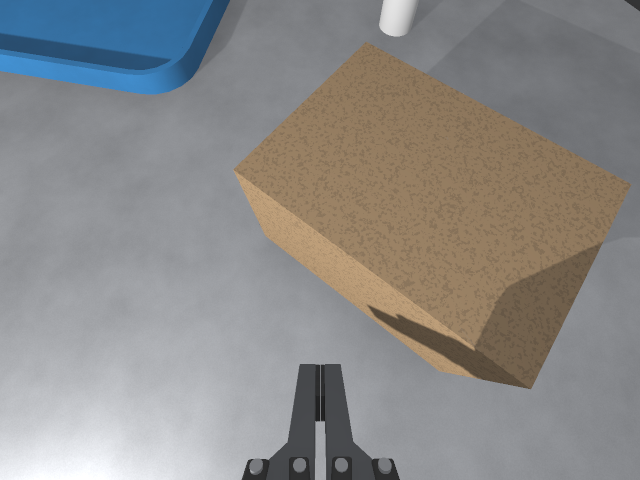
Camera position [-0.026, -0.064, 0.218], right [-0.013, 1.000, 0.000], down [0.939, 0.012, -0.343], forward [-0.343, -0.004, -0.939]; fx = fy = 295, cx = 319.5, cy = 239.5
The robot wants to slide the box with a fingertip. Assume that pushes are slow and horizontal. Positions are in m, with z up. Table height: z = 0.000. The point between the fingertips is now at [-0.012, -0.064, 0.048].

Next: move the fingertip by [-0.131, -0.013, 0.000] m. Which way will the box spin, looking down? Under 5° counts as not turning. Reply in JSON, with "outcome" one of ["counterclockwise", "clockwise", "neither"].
{"outcome": "clockwise"}
